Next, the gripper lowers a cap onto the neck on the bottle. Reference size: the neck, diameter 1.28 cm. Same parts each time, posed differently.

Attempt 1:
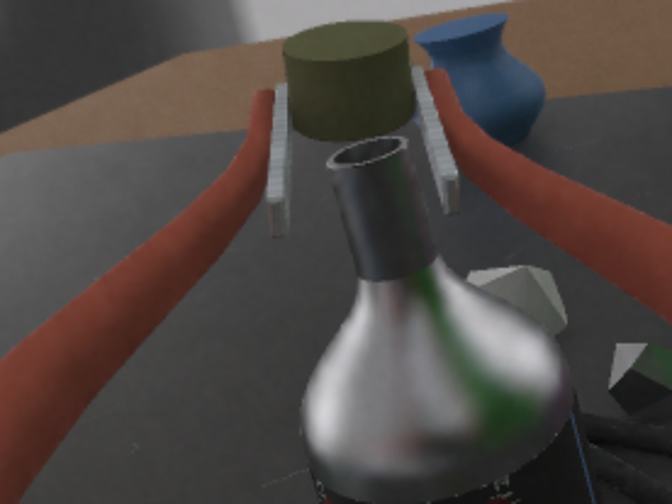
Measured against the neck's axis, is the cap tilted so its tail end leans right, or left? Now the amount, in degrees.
7.8 degrees right
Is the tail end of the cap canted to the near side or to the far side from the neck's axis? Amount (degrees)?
8.6 degrees to the near side
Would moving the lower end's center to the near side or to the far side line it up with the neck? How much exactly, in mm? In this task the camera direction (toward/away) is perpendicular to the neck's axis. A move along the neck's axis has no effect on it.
1.5 mm to the far side
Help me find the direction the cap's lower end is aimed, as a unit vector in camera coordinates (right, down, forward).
[0.10, 0.96, 0.28]

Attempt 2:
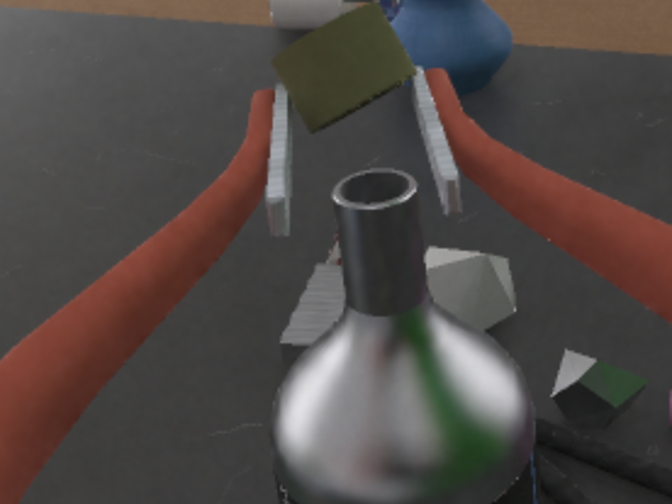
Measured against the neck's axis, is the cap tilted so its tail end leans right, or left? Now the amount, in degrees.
22.9 degrees left
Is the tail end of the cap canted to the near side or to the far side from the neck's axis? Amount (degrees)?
23.3 degrees to the far side
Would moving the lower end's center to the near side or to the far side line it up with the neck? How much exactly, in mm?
0.0 mm
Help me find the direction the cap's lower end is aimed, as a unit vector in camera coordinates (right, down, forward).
[0.50, 0.86, -0.10]

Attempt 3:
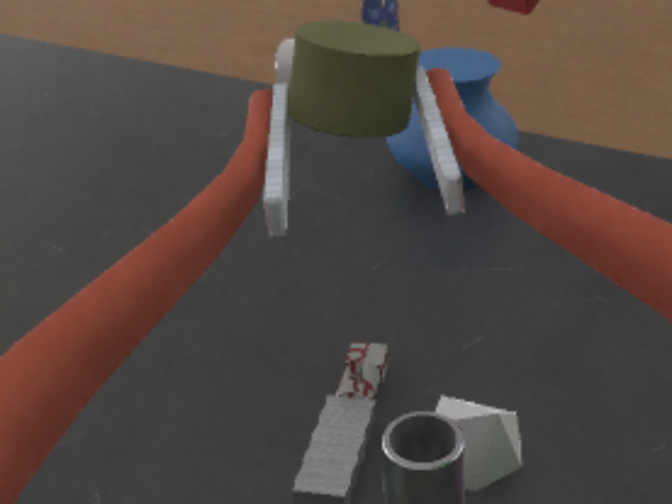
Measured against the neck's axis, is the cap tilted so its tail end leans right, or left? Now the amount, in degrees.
9.7 degrees right
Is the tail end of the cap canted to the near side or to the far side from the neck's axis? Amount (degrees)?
4.8 degrees to the far side
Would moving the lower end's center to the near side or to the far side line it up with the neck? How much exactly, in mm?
6.6 mm to the near side
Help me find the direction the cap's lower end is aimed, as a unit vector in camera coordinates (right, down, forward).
[-0.13, 0.97, 0.21]

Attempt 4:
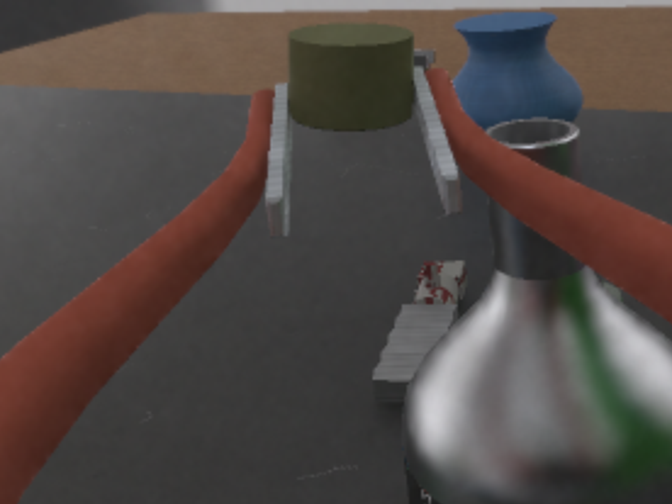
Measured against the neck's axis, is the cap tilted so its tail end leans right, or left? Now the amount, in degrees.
6.0 degrees right
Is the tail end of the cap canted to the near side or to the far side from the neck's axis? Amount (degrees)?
0.1 degrees to the near side
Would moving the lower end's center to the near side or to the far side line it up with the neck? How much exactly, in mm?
13.6 mm to the near side
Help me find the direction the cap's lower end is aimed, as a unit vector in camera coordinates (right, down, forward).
[0.00, 0.99, 0.16]

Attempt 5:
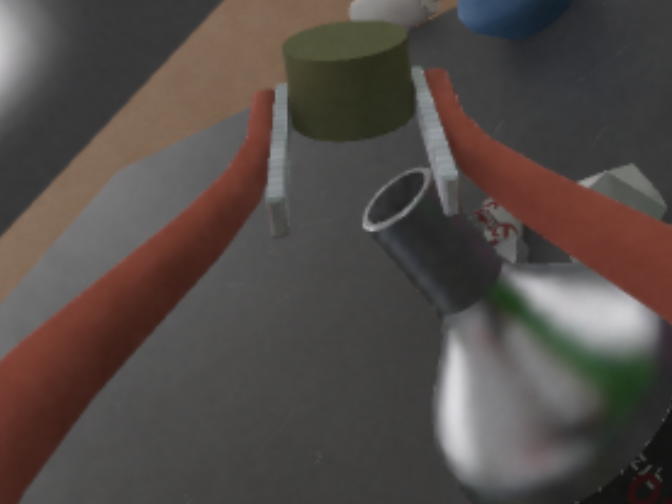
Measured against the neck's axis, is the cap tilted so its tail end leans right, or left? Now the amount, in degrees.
30.3 degrees right
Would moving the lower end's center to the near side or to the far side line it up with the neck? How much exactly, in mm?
2.9 mm to the near side
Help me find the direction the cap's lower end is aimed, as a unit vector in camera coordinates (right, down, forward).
[0.10, 0.96, 0.28]
